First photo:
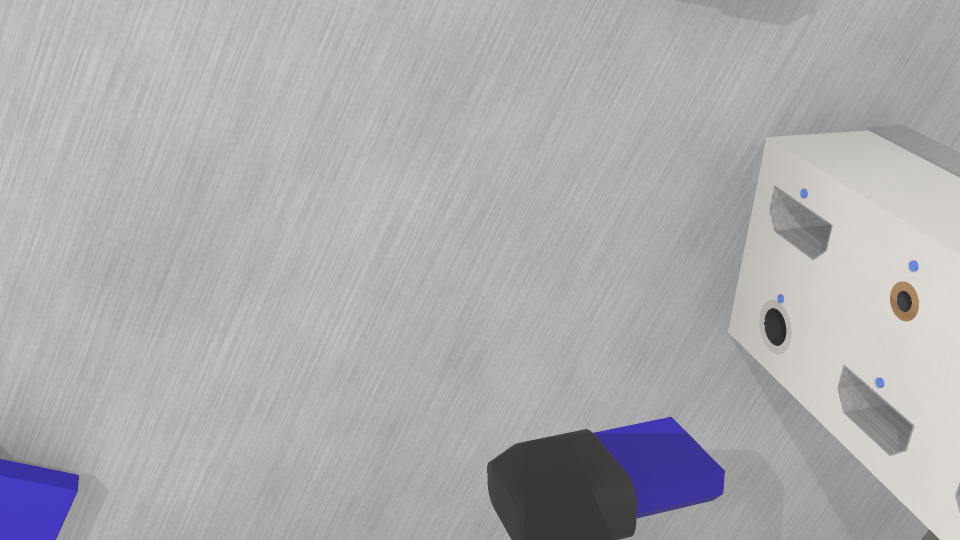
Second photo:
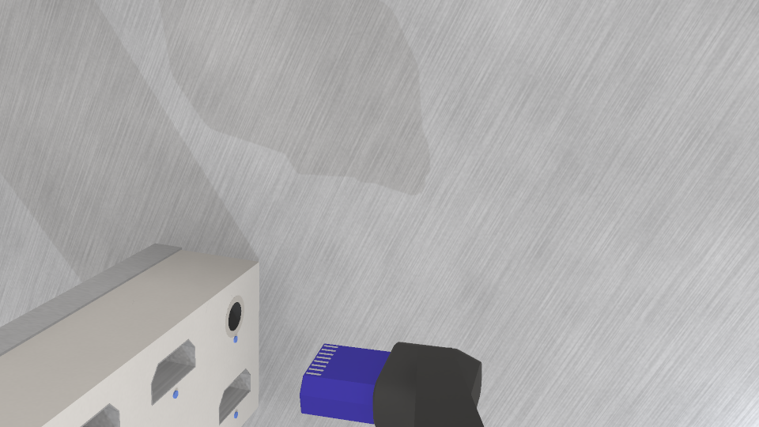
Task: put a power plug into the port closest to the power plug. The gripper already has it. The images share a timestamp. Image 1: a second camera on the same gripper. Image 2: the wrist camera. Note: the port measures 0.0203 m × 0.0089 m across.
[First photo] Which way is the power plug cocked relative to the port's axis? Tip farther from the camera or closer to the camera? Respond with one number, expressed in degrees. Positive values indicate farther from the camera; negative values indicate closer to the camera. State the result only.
-2
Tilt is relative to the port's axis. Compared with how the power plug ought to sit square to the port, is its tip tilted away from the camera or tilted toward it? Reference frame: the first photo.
Toward it
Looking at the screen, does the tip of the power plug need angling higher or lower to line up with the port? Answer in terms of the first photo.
Lower
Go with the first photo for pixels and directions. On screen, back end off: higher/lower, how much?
Lower, 3°
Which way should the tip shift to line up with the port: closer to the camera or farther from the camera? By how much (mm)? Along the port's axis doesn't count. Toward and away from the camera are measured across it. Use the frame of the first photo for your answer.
Closer, 4.3 mm
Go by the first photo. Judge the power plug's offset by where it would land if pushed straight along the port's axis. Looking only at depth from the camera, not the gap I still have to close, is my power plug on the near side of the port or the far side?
It's on the far side.
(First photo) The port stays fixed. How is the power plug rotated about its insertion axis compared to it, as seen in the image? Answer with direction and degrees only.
counterclockwise 7 degrees
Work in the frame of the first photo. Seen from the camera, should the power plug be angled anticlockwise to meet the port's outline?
No
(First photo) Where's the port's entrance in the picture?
(871, 413)
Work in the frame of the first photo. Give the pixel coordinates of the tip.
(696, 461)
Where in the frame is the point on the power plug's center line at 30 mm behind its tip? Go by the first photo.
(546, 494)
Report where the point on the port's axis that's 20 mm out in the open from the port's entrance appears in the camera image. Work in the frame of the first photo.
(782, 428)
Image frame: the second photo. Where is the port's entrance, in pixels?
(174, 368)
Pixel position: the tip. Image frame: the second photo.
(314, 373)
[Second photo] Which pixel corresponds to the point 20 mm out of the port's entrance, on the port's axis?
(247, 382)
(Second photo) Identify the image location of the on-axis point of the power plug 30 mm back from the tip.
(439, 390)
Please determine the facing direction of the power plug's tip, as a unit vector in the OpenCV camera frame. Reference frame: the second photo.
[-0.96, -0.07, 0.27]
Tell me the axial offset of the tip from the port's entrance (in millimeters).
36.8 mm
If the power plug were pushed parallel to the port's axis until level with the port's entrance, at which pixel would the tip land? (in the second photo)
(175, 347)
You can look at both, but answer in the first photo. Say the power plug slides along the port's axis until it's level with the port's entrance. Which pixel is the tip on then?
(862, 432)
